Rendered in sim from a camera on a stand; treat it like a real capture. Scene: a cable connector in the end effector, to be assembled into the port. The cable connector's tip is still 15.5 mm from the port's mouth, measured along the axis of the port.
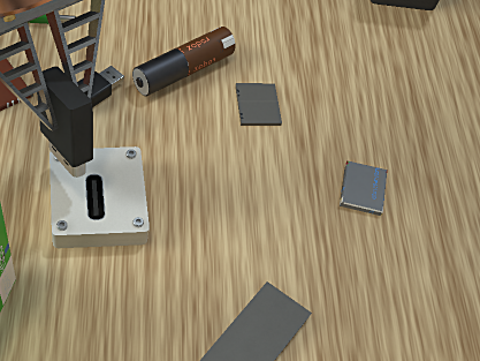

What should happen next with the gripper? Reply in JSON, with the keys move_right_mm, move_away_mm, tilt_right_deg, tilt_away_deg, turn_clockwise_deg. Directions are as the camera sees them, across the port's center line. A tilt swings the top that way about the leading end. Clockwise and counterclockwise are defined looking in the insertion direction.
{"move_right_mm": 14.5, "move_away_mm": -12.3, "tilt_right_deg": 1, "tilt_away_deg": -8, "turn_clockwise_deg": 29}
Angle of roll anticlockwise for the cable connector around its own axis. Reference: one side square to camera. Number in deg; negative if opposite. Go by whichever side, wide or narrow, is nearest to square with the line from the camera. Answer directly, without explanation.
29
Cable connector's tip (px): [67, 160]
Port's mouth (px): [95, 196]
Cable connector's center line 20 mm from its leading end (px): [65, 130]
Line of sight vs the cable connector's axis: 47 deg
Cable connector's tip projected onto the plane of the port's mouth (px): [67, 178]
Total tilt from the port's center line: 8 deg
